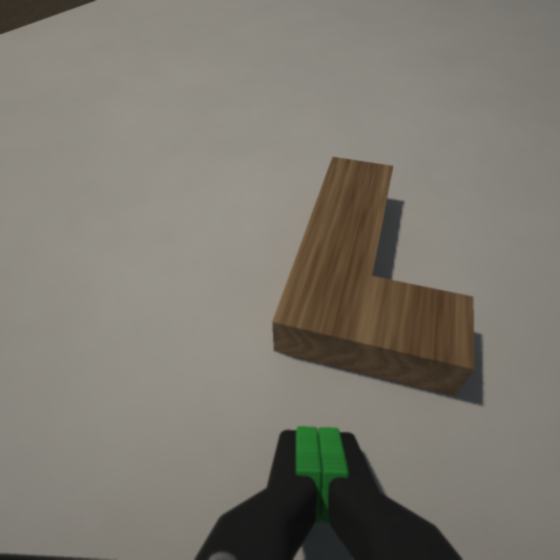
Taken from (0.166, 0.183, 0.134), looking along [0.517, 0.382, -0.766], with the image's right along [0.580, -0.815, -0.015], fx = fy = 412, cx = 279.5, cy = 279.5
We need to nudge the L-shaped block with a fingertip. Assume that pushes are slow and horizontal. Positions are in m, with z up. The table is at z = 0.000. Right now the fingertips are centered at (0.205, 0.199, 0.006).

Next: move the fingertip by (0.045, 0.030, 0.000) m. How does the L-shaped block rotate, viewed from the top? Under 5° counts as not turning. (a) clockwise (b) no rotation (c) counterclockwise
a

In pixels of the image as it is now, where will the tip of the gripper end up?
(313, 303)

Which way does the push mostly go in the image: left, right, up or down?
up

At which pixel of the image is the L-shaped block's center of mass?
(357, 267)

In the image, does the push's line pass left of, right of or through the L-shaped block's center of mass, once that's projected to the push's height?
Left of it
